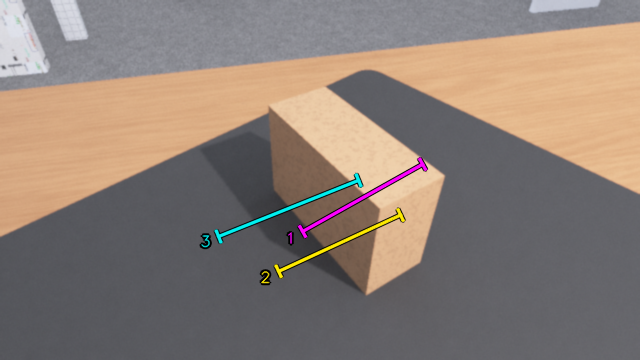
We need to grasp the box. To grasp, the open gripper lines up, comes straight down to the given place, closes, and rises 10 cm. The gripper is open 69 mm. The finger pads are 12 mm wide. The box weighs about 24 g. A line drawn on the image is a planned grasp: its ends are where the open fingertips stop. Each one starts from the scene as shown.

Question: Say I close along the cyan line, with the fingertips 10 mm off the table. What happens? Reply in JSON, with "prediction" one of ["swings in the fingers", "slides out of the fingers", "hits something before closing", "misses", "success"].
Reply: {"prediction": "success"}

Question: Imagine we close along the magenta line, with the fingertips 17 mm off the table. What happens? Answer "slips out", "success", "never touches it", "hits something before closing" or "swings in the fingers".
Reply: success
